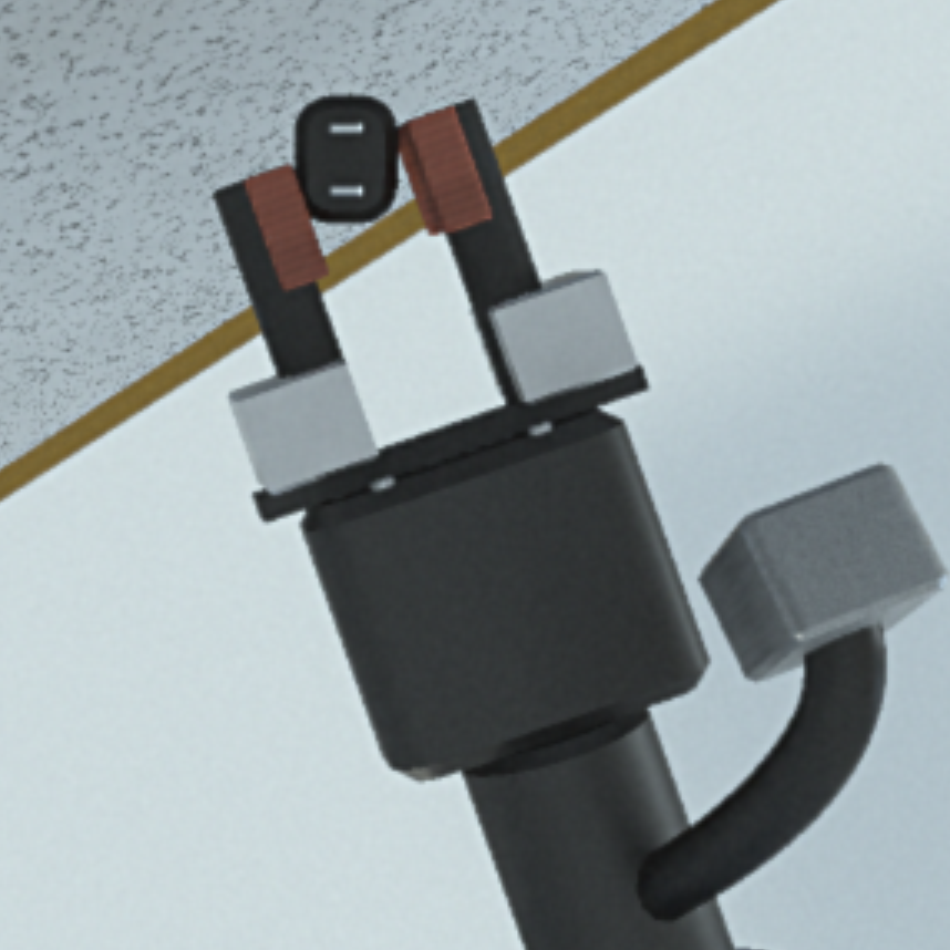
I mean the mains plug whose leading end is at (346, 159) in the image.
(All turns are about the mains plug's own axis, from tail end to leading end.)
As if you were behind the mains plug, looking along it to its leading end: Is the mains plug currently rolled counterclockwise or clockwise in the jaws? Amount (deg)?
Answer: counterclockwise, 19.4 degrees

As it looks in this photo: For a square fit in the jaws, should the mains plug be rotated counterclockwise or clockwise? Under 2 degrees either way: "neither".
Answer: counterclockwise

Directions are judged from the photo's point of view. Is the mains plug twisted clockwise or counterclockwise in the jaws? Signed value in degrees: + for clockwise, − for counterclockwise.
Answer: 19.4
